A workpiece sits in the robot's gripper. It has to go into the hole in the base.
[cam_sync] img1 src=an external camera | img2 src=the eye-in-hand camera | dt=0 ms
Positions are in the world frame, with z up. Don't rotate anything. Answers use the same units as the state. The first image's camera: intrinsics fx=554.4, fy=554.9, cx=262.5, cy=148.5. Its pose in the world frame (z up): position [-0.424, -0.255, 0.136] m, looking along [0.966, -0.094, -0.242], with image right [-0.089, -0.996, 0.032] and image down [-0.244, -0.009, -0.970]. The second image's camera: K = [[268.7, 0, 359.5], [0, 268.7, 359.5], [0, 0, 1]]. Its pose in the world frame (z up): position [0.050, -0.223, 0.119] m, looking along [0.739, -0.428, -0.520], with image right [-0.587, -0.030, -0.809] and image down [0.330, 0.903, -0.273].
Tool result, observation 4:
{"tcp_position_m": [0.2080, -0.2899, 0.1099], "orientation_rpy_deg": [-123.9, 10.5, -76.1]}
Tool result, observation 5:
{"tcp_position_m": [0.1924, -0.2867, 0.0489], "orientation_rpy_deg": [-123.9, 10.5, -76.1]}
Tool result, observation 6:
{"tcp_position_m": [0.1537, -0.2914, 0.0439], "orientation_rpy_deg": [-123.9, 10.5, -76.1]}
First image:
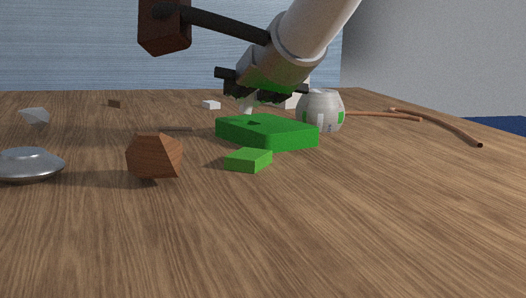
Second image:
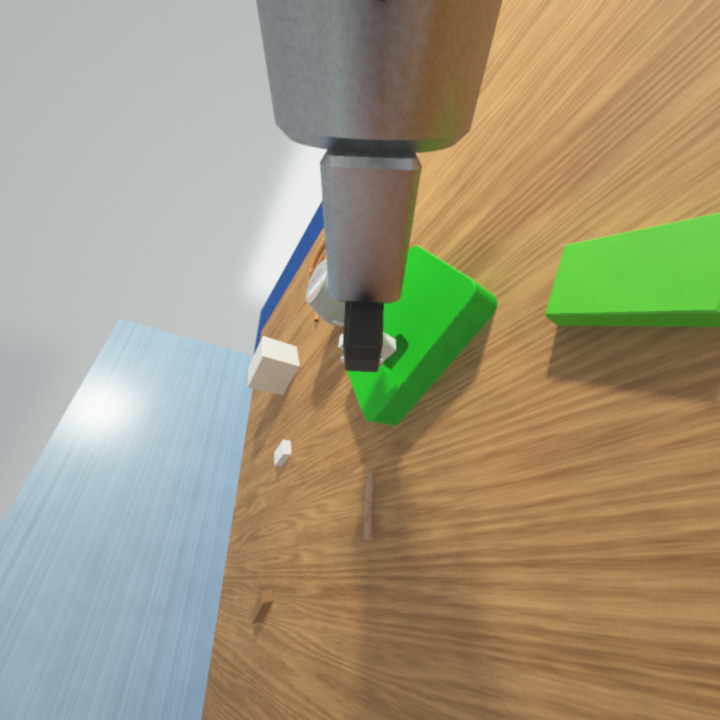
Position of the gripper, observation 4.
[0.2080, -0.2899, 0.1099]
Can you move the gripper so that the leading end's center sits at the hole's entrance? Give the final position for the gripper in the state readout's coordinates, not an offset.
[0.1605, -0.2979, 0.0319]
